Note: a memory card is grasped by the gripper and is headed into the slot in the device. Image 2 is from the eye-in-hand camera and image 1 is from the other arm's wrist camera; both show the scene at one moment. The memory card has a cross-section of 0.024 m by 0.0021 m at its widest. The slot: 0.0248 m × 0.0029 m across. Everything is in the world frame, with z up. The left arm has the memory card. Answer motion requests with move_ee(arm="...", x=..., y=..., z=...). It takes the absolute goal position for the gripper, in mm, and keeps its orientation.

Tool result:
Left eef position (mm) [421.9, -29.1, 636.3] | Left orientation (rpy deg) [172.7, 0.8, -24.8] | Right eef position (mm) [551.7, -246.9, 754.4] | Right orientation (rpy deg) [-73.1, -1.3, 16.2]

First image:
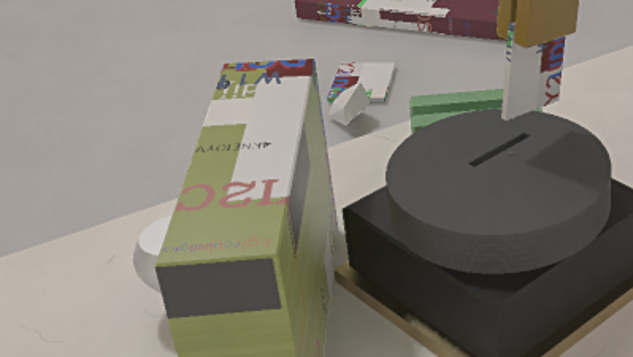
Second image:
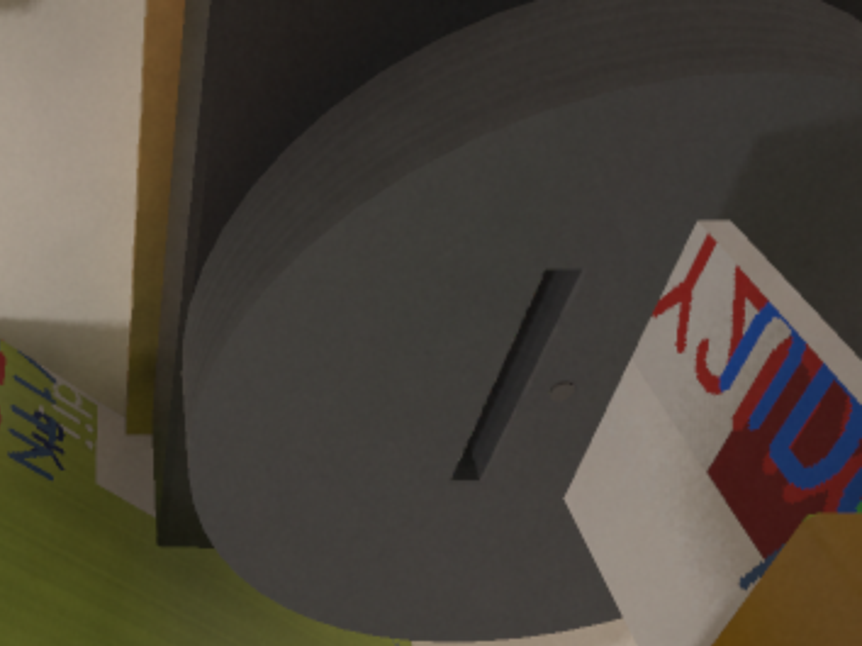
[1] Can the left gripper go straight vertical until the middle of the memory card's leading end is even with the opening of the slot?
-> move_ee(arm="left", x=421.9, y=-29.1, z=625.6)
